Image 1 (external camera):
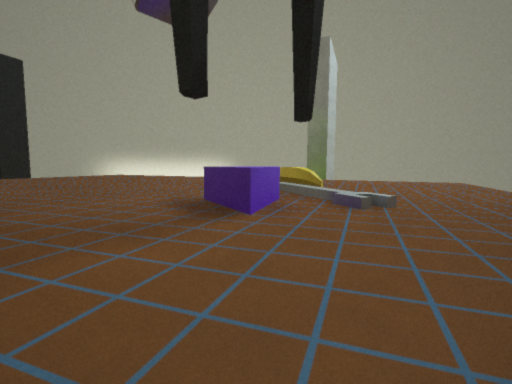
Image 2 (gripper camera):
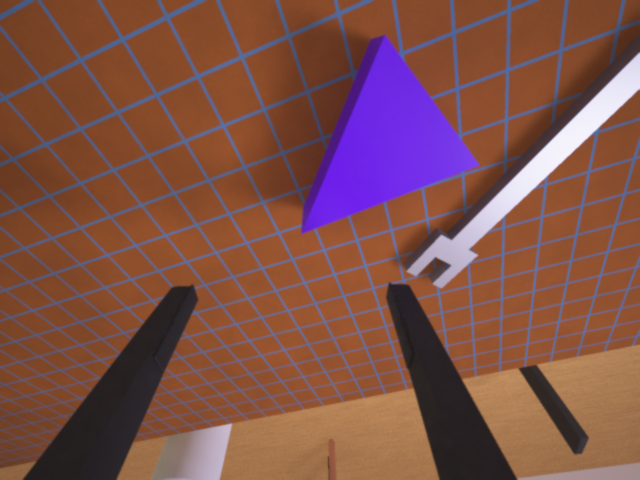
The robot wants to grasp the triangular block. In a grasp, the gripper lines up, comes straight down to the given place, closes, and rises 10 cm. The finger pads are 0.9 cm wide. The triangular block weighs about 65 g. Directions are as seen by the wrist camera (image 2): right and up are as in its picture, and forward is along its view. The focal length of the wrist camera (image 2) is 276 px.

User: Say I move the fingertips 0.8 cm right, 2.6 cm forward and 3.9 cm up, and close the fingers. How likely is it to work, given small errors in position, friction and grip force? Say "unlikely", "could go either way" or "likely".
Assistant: could go either way

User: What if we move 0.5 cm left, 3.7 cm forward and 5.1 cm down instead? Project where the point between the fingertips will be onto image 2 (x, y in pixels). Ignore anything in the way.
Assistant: [290, 369]

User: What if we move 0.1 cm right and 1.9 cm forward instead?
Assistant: [297, 283]

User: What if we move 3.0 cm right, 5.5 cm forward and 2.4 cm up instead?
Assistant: [349, 236]

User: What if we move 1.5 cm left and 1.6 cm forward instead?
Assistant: [263, 284]

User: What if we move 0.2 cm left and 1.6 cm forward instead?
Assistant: [291, 285]

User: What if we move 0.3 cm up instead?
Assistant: [292, 284]
